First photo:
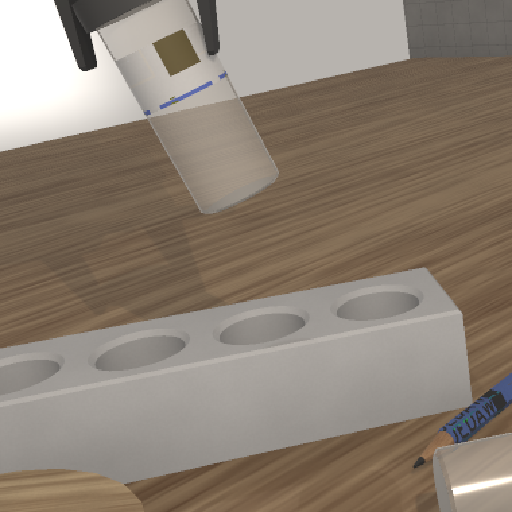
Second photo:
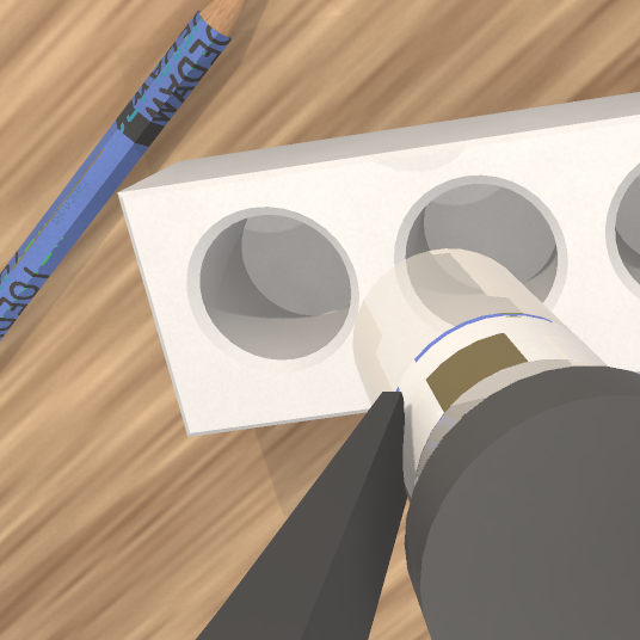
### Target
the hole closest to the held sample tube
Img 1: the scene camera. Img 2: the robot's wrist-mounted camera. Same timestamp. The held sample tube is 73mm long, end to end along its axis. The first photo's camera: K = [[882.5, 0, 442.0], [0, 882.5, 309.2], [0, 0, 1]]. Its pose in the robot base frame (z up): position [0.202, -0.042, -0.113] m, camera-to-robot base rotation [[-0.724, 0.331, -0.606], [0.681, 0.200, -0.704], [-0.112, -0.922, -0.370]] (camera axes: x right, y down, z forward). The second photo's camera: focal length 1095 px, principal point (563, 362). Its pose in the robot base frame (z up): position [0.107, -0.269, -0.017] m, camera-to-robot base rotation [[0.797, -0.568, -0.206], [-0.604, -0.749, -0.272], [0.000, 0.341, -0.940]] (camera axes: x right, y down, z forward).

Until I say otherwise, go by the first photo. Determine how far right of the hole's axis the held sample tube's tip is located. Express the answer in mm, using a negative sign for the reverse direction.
2.2

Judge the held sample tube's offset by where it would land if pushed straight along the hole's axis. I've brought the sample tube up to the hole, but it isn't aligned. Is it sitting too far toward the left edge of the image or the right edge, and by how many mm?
The right edge, 2.2 mm

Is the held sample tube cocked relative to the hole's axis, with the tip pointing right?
yes

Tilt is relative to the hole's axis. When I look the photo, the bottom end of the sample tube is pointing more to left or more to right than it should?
right

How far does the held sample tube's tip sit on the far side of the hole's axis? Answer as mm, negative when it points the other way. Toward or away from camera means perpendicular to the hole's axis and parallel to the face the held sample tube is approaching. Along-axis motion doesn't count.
-0.6

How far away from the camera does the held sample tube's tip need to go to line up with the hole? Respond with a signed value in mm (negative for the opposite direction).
0.6

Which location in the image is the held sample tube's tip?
(241, 194)

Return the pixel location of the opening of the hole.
(261, 324)

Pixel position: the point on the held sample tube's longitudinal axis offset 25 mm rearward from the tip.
(203, 125)

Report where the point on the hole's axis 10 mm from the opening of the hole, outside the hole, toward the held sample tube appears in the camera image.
(255, 298)

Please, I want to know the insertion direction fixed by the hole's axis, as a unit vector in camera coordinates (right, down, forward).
[0.11, 0.92, 0.37]

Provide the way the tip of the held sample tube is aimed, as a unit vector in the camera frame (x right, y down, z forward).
[0.40, 0.83, 0.38]

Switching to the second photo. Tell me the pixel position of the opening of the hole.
(481, 261)

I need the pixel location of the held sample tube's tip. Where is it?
(445, 337)

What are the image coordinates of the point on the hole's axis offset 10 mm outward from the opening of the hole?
(477, 275)

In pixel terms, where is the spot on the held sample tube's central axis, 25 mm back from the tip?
(482, 392)

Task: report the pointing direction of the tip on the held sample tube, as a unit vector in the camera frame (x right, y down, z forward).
[-0.30, -0.32, 0.90]

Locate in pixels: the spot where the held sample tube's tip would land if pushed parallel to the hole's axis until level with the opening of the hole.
(469, 260)

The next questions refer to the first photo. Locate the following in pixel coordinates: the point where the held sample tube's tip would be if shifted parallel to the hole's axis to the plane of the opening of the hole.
(267, 323)

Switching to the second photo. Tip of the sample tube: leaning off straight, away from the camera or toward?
Away

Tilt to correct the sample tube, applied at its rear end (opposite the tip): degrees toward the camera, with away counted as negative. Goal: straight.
-6°
